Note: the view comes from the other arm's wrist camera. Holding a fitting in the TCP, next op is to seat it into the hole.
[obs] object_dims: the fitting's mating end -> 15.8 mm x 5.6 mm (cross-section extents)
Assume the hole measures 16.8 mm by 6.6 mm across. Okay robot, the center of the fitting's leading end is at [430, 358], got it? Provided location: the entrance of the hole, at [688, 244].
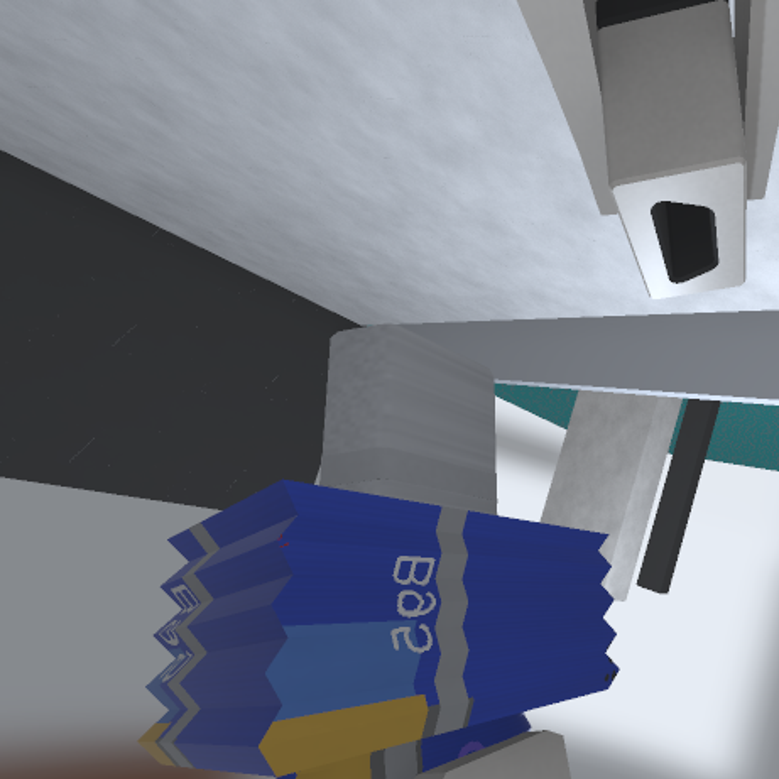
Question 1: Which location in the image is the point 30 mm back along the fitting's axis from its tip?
[426, 672]

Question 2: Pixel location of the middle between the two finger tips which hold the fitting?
[440, 754]

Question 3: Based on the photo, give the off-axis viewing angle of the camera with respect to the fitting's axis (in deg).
59 deg

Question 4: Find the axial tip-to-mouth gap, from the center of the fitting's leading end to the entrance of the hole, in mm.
20 mm

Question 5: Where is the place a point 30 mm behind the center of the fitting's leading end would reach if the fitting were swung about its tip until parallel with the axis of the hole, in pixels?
[444, 664]

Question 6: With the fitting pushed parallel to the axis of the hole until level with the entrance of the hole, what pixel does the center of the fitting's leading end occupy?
[423, 176]

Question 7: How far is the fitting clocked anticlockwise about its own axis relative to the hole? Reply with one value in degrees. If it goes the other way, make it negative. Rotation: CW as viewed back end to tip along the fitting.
22

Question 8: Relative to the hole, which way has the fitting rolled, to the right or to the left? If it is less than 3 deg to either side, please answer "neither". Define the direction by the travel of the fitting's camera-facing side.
left

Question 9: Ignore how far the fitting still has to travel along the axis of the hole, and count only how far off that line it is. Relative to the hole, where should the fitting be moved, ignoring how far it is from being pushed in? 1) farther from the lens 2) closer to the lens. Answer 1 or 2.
1

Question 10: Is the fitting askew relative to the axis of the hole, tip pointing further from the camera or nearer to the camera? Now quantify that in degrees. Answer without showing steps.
further, 9 deg

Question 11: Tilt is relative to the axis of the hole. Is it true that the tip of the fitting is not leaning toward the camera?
Yes

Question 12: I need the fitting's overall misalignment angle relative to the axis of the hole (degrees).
9 deg
